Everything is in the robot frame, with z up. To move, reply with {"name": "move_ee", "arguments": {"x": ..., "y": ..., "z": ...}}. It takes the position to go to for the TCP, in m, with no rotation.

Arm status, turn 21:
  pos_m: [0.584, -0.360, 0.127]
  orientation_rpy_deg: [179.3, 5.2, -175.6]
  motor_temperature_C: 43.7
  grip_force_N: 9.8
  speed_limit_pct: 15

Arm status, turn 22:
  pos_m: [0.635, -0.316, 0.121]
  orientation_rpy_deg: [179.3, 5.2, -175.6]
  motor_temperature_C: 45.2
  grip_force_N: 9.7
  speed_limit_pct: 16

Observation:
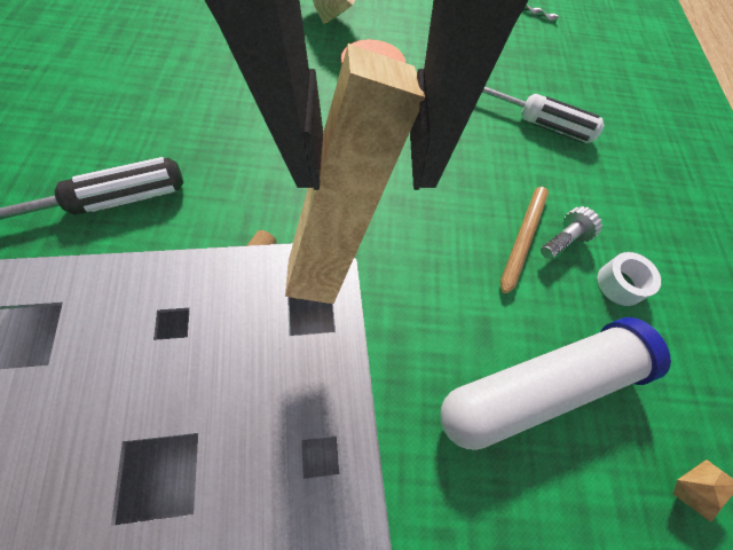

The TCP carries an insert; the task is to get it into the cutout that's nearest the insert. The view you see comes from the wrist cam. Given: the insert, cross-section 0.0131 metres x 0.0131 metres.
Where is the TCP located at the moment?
[0.635, -0.316, 0.121]

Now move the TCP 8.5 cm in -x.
{"name": "move_ee", "arguments": {"x": 0.550, "y": -0.316, "z": 0.121}}

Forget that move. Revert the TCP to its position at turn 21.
{"name": "move_ee", "arguments": {"x": 0.584, "y": -0.360, "z": 0.127}}
